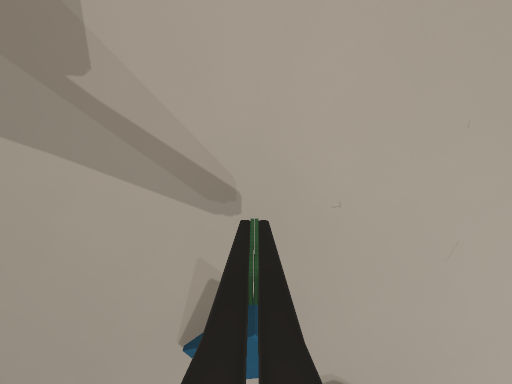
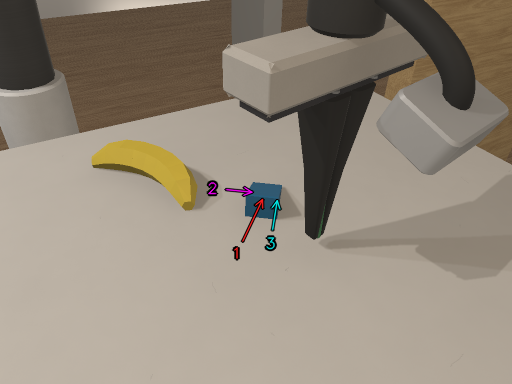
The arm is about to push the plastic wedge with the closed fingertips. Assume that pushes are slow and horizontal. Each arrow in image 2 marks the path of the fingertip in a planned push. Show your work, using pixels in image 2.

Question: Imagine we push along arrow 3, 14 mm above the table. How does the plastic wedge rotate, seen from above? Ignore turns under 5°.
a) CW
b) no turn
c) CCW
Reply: Center of mass: (263, 198)
Path: (272, 229) to (277, 200)
Looking along the push, its line passes 12 mm right of the center of mass.
Pushing on the right turns it counterclockwise.
Answer: c
